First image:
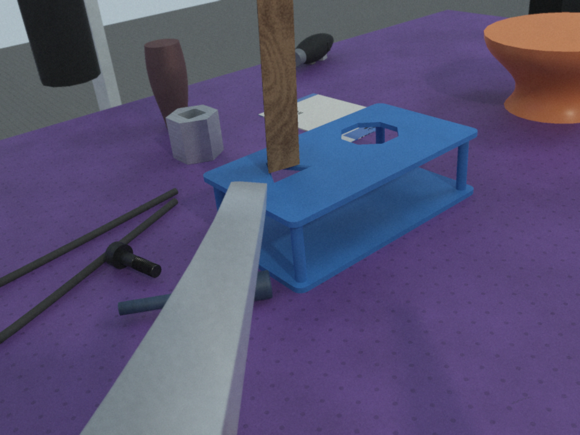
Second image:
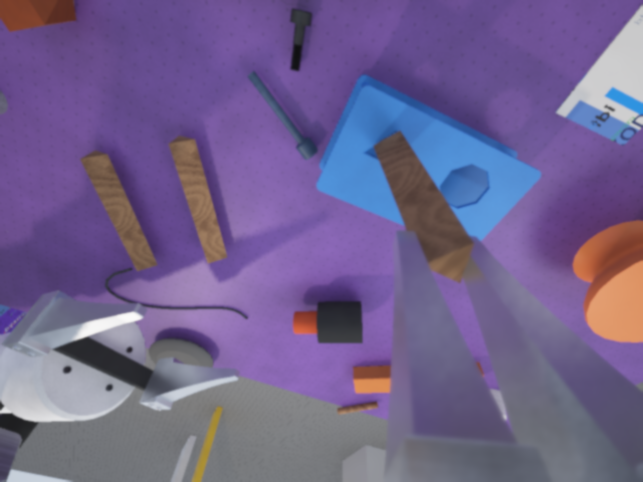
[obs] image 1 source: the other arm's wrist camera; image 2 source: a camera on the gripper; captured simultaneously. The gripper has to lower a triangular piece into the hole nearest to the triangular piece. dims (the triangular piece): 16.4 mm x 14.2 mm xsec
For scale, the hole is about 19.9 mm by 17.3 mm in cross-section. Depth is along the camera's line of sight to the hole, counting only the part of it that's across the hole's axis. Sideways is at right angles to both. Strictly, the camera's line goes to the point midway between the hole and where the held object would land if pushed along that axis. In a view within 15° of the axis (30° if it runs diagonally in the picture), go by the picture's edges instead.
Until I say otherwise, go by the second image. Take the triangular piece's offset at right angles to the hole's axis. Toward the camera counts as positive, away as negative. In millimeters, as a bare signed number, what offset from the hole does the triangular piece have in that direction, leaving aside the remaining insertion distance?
2
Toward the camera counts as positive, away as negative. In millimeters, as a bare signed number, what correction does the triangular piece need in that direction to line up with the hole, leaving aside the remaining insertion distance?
-2
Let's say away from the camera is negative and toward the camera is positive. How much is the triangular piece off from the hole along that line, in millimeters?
+2 mm
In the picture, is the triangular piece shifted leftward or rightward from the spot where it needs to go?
It's shifted rightward.
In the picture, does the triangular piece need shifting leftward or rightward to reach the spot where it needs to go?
It needs shifting leftward.
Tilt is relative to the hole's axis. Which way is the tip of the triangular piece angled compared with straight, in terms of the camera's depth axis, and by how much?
Toward the camera, 2°
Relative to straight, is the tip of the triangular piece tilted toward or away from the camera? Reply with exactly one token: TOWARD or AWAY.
TOWARD
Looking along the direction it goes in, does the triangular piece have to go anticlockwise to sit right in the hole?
Yes
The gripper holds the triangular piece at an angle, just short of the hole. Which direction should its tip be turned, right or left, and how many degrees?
Right, 3 degrees
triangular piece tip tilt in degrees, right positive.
-3
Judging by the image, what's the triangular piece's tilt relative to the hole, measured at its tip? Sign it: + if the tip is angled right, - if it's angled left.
-3°
